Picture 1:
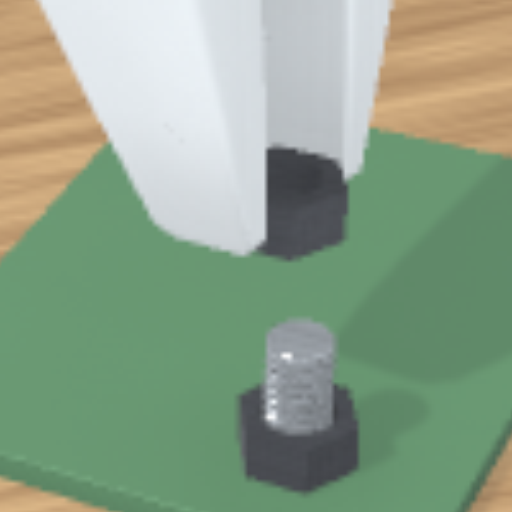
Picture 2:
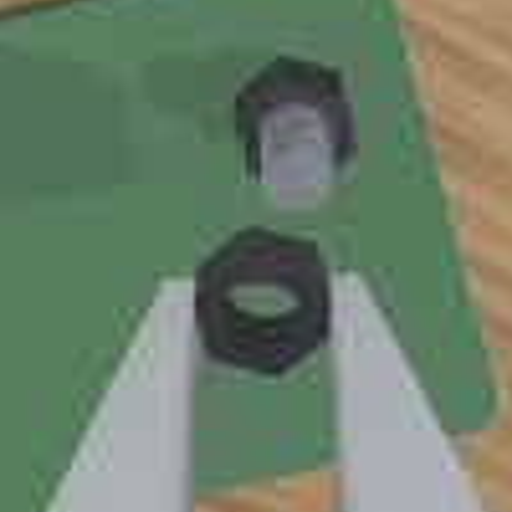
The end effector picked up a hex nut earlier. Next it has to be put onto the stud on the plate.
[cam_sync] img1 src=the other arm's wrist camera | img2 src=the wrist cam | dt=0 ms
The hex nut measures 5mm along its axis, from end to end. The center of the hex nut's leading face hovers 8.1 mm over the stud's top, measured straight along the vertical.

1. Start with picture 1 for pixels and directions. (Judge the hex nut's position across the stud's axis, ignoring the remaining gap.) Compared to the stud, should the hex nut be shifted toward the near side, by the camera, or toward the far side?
Toward the near side, 5 mm.
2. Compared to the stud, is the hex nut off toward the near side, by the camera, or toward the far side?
Toward the far side, 5 mm.
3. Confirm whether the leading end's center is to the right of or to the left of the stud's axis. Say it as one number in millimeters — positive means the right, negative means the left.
-2
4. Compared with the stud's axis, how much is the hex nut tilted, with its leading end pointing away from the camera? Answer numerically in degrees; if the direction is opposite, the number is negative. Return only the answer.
-4
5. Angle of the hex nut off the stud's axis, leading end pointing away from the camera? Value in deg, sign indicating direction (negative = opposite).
-4
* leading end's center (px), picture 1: [281, 229]
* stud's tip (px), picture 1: [300, 338]
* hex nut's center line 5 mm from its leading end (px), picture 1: [285, 177]
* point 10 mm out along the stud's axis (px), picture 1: [303, 241]
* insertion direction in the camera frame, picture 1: [0.10, 0.79, 0.60]
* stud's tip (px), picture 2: [297, 183]
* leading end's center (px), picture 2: [265, 281]
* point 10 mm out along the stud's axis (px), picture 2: [298, 248]
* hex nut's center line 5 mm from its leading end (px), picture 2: [260, 318]
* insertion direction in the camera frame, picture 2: [-0.04, -0.35, 0.94]
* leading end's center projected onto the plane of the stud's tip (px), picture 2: [266, 227]
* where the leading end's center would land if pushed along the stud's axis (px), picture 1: [279, 306]
